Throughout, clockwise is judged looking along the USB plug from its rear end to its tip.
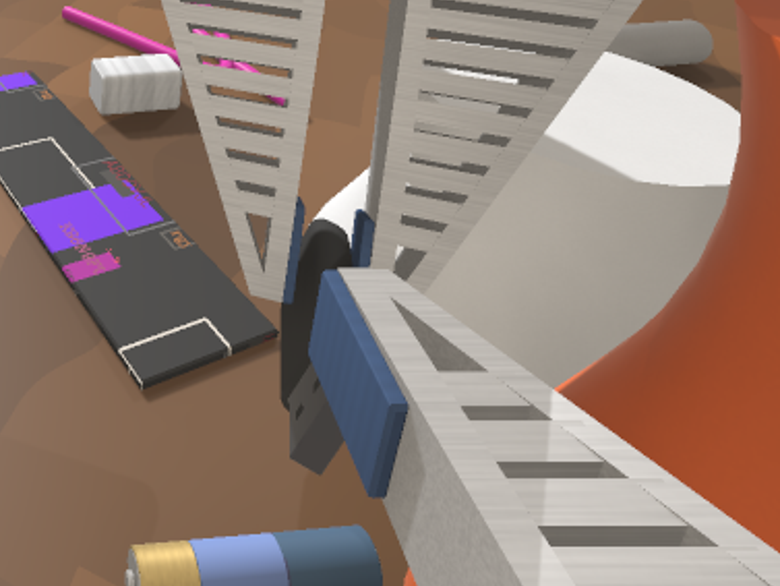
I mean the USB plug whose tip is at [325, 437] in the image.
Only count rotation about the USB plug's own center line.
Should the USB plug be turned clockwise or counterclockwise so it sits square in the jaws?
Clockwise
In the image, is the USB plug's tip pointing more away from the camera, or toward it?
Toward
